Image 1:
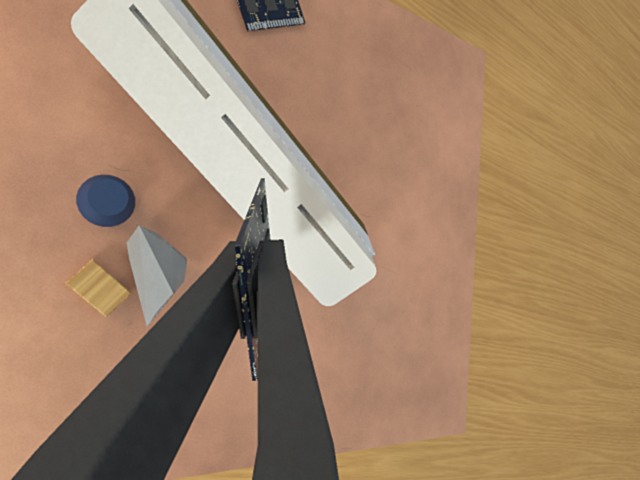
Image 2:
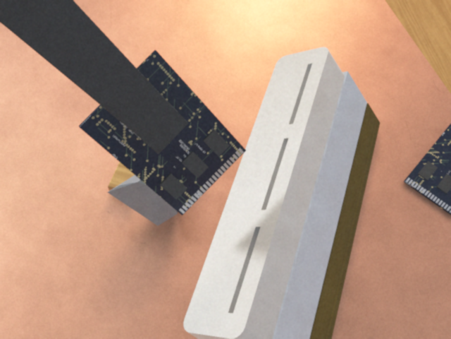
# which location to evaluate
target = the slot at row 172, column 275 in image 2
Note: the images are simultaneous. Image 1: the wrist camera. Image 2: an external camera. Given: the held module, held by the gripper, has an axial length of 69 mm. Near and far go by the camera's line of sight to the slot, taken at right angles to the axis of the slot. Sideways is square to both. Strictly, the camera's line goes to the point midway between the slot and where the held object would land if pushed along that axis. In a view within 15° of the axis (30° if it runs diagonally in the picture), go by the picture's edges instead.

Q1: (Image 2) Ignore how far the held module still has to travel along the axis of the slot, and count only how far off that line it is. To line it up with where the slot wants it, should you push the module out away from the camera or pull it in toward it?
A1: Push out
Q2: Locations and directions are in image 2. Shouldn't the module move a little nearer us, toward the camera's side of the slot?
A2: No
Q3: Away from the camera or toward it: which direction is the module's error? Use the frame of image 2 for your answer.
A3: Toward the camera.
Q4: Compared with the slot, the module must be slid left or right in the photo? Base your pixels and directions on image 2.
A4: Right
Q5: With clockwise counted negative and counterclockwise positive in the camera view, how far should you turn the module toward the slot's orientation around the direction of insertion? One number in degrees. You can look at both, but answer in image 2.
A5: +36°
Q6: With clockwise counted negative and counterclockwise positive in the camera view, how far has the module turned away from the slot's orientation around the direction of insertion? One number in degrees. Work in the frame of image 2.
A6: -36°
